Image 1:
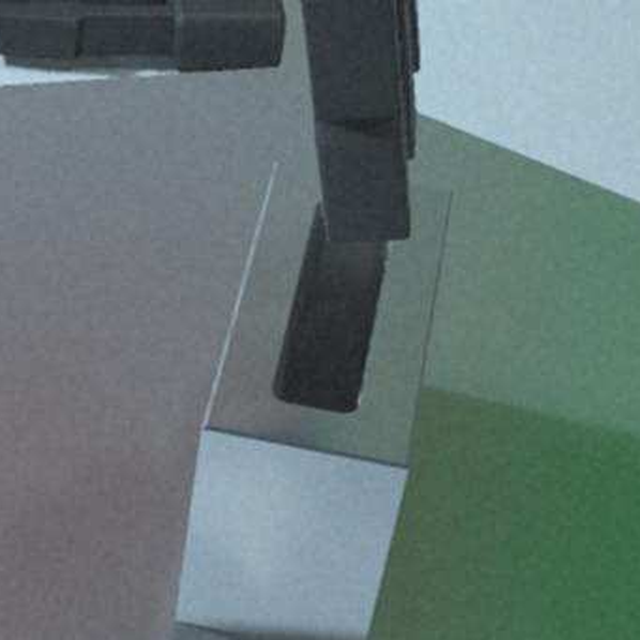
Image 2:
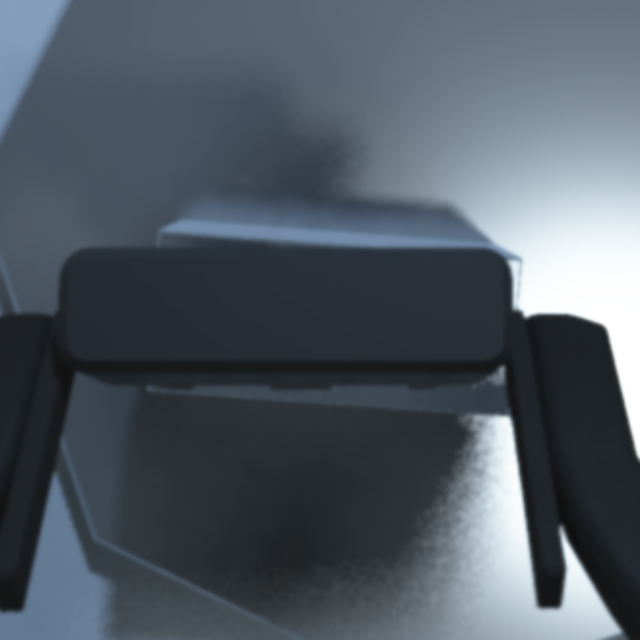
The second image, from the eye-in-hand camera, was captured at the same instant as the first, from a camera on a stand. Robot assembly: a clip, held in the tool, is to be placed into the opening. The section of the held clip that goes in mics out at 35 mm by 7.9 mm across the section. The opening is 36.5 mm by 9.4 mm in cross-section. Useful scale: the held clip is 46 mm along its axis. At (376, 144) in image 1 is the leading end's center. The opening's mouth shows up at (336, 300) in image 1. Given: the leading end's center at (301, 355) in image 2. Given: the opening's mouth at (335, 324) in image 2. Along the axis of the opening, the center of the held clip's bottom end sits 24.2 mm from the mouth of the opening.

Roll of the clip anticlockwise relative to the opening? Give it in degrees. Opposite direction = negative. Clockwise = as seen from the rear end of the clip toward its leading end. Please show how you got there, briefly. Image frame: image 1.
Across its leading end, its midline runs from (336, 147) to (415, 142)
Matched to the opening, that would run from (336, 145) to (415, 143)
So it's rolled about 4° anticlockwise
So: 4

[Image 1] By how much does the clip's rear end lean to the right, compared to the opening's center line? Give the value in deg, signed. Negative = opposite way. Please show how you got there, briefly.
Leading end at (376, 144)
10 mm back along its center line: (368, 61)
If it were straight, that would be at (392, 60)
The difference has a component of 23.3 px to the left
At about 10.41 px/mm, that's 23.3 / 10.41 = 2.2 mm
Its rear end leans asin(2.2 / 10) = 13° that way, so its leading end points to the right
So: -13

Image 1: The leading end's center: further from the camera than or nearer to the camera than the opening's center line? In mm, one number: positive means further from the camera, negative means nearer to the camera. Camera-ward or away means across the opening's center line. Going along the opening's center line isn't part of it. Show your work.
Leading end at (376, 144), opening at (336, 300)
Gap along the axis ≈ 24.2 mm
Pushed straight in, it lands at (340, 324)
Its miss has a component of 23.5 px nearer to the camera
Scale that way ≈ 5.79 px/mm
Offset = 23.5 / 5.79 = 4.1 mm
So: -4.1
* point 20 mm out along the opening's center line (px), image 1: (364, 154)
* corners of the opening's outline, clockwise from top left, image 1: (317, 196), (397, 210), (357, 416), (268, 399)
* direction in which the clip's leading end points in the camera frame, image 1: [0.23, 0.71, 0.67]
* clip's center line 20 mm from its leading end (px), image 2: (296, 338)
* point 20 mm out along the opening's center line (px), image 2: (336, 344)
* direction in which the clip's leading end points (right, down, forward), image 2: [-0.02, 0.18, 0.98]
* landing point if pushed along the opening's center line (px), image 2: (304, 329)

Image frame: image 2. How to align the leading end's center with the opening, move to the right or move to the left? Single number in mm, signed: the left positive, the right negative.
-4.1

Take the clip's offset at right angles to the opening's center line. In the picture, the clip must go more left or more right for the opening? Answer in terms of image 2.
More right
